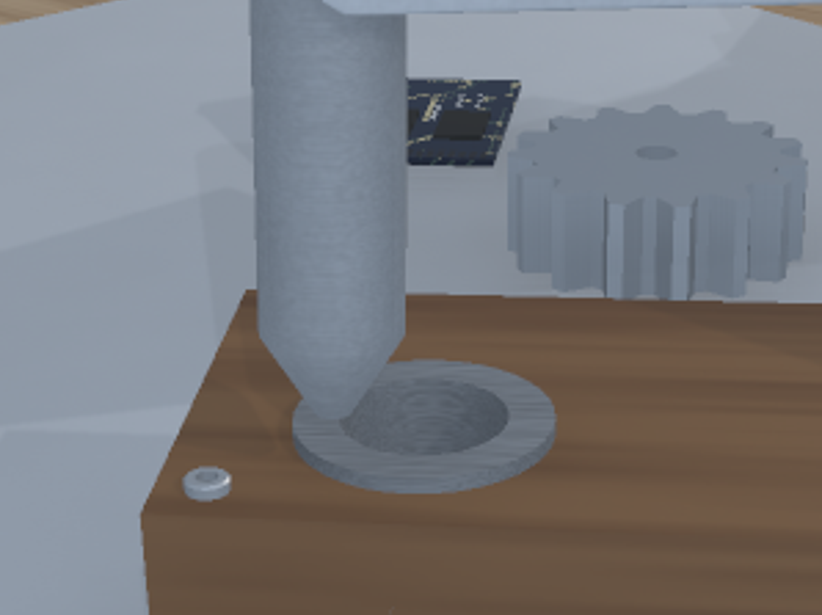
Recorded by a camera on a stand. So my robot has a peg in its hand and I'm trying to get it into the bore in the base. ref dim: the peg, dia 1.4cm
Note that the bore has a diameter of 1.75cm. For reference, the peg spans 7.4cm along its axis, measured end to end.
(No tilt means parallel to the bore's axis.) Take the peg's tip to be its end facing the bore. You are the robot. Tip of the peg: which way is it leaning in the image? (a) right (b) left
b

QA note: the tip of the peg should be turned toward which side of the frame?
Right

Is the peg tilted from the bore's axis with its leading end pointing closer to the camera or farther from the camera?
closer

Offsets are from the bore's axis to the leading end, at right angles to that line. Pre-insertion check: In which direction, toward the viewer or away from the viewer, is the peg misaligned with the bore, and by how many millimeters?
Toward the viewer, 10.6 mm

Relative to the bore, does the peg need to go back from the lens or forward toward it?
Back from the lens, 10.6 mm.

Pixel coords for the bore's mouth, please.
(423, 415)

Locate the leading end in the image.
(333, 411)

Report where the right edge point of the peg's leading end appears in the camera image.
(351, 411)

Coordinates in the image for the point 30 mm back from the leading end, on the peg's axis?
(329, 110)

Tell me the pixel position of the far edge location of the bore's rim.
(421, 379)

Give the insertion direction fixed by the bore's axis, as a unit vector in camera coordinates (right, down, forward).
[0.02, 0.89, 0.45]

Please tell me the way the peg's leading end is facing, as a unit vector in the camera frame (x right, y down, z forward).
[0.00, 0.91, 0.40]

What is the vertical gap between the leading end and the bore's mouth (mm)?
6.1 mm

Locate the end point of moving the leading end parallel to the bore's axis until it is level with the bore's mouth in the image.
(335, 467)
